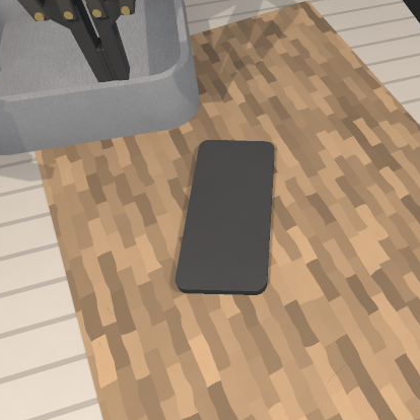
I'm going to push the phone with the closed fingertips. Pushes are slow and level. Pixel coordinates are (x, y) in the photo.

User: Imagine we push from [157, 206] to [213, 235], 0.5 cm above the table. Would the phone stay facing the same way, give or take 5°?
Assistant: No
